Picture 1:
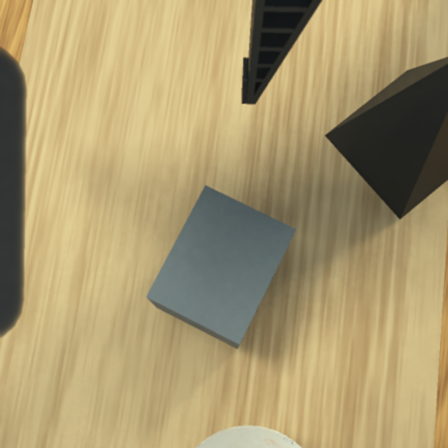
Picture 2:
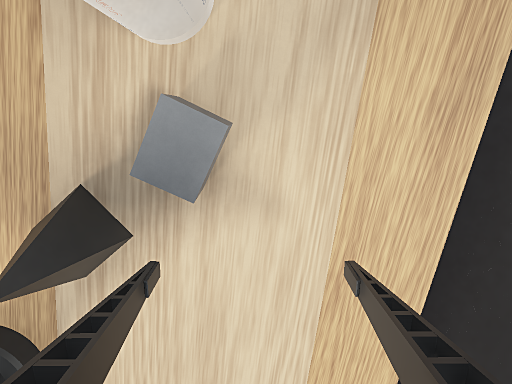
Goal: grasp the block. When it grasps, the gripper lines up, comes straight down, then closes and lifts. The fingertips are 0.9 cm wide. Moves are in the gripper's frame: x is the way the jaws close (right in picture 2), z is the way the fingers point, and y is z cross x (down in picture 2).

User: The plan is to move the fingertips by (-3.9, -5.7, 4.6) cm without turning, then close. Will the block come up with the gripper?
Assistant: Yes.

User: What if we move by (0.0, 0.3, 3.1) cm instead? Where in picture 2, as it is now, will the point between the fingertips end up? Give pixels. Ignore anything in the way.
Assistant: (252, 248)

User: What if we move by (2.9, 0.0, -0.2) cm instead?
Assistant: (305, 270)
